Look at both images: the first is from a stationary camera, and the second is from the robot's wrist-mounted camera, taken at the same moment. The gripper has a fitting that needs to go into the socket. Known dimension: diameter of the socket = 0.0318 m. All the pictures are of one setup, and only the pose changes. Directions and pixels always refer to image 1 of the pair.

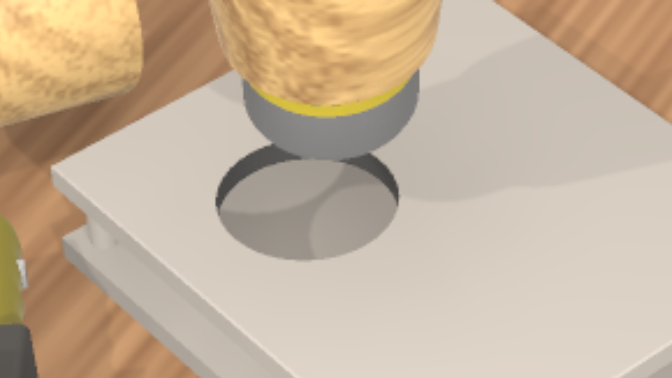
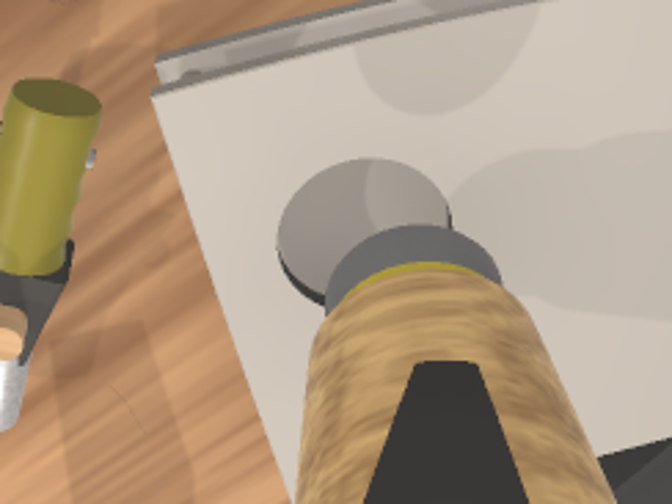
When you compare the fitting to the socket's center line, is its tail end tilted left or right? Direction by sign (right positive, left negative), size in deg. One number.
0

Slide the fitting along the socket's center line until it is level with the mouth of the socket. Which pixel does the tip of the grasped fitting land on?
(335, 188)

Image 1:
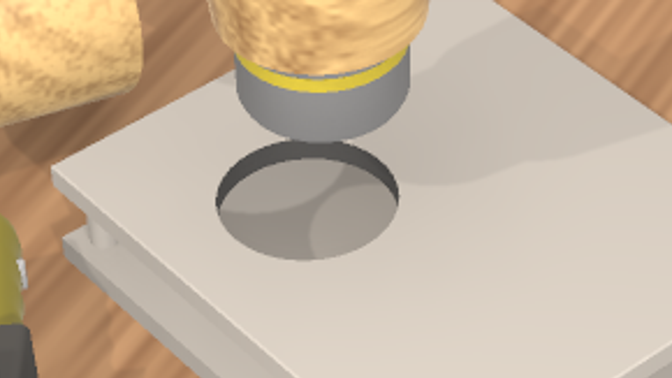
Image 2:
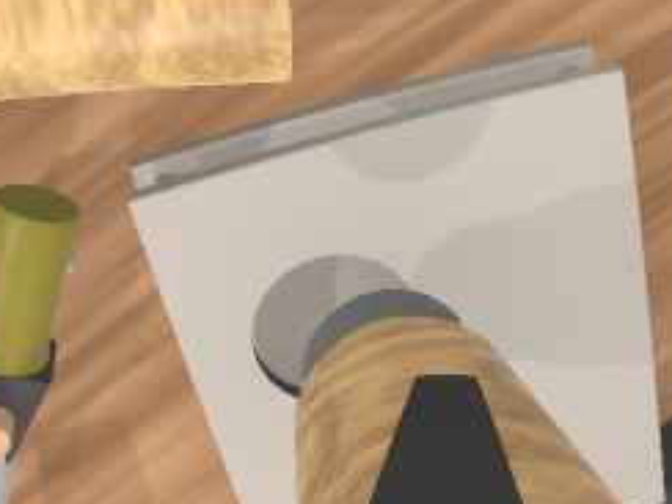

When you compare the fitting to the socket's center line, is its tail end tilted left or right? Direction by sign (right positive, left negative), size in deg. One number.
0

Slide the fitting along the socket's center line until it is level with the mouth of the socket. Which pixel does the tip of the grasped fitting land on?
(327, 174)

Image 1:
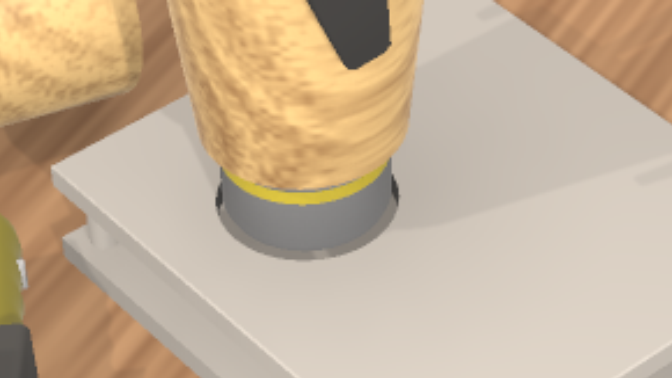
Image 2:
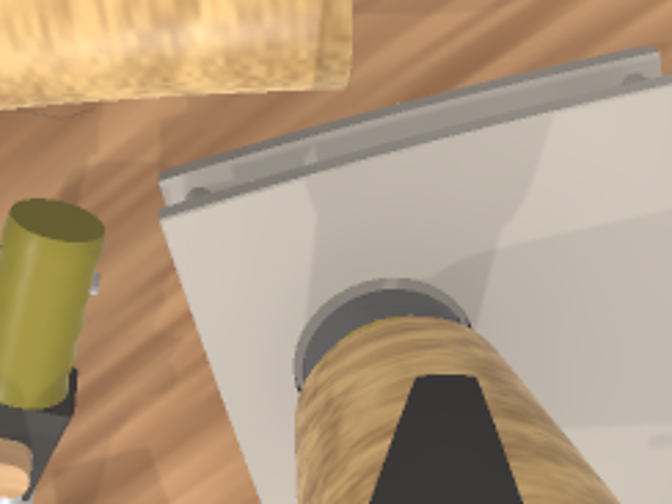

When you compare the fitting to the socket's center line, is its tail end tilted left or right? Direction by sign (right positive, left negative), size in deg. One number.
0

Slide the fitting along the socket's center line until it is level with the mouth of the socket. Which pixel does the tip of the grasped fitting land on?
(307, 197)

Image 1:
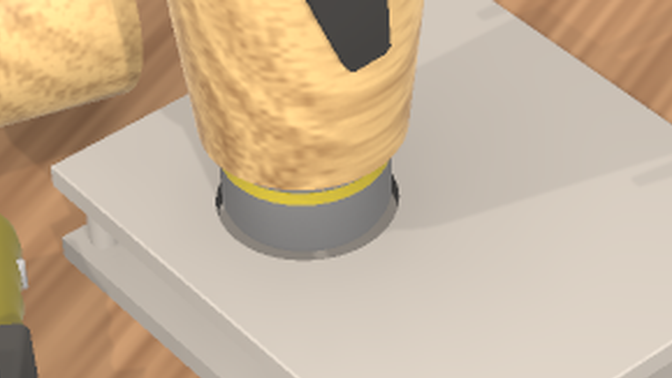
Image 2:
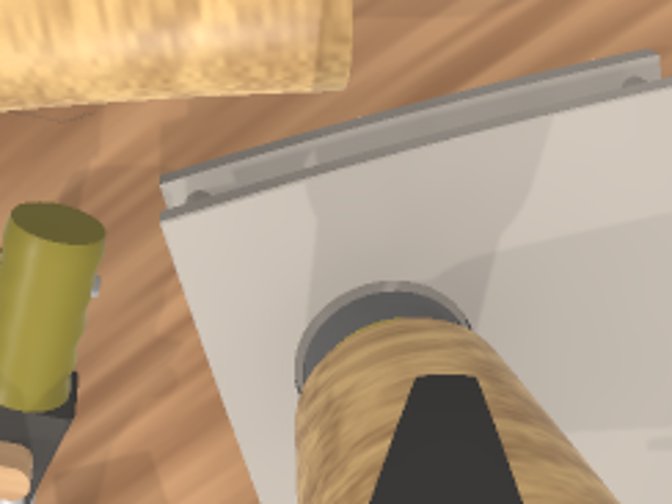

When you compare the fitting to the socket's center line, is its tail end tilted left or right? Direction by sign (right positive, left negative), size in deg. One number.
0

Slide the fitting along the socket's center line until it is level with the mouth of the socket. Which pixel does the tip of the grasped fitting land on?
(307, 197)

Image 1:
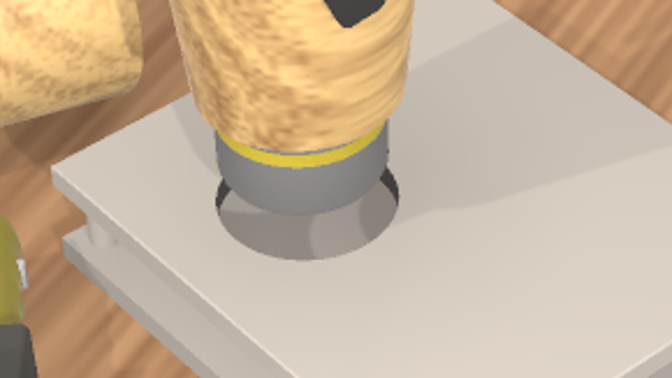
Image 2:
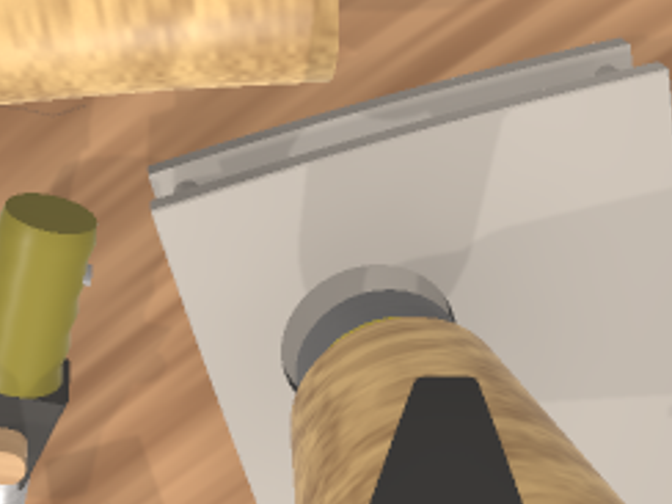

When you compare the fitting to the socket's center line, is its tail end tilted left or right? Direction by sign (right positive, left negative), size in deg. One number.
0

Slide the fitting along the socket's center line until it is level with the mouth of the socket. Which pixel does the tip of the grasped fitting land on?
(304, 194)

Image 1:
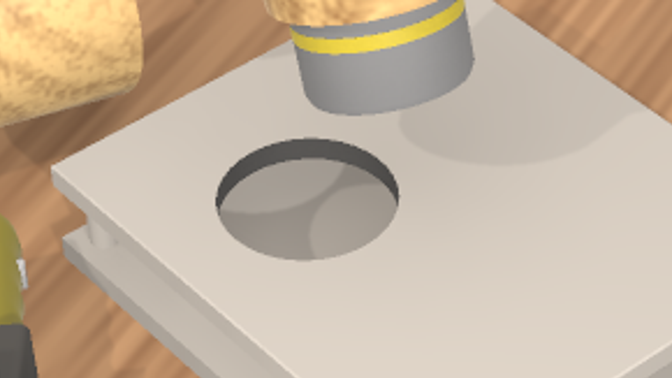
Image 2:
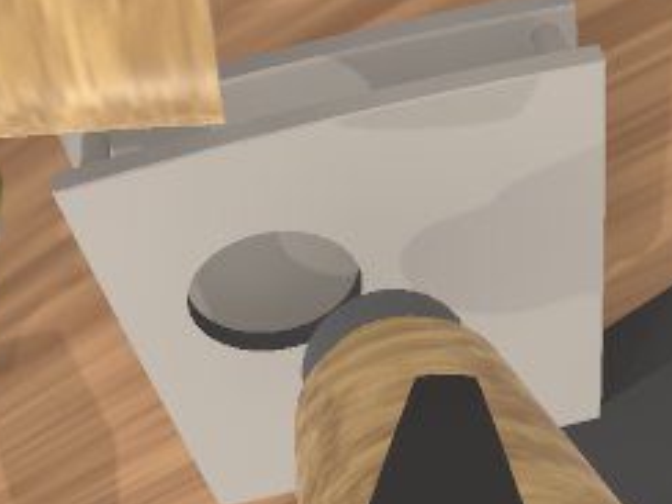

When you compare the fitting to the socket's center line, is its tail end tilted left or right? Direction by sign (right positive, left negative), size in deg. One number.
-9

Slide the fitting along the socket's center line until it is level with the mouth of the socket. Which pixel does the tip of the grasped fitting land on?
(392, 165)
